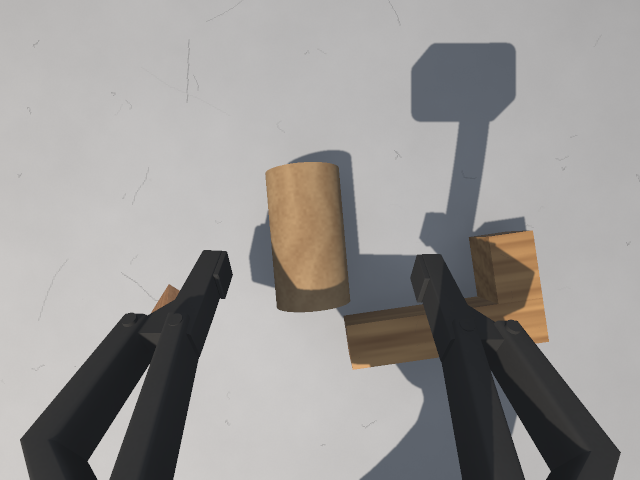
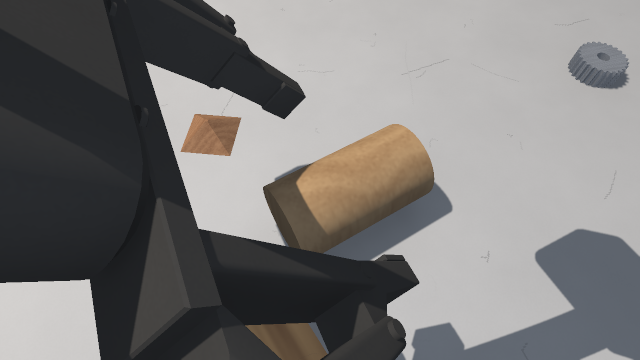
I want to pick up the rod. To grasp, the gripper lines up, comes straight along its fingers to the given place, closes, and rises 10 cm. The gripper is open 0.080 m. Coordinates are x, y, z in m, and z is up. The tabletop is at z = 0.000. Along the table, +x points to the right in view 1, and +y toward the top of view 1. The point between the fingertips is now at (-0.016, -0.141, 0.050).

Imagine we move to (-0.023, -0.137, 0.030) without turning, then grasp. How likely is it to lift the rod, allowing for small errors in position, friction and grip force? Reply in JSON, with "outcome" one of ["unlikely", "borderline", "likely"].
{"outcome": "likely"}

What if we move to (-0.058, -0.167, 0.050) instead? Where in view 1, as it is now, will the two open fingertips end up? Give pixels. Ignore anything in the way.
(135, 323) and (317, 326)

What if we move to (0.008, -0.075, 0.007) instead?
(294, 144) and (433, 146)

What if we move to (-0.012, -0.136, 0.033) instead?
(250, 250) and (411, 253)
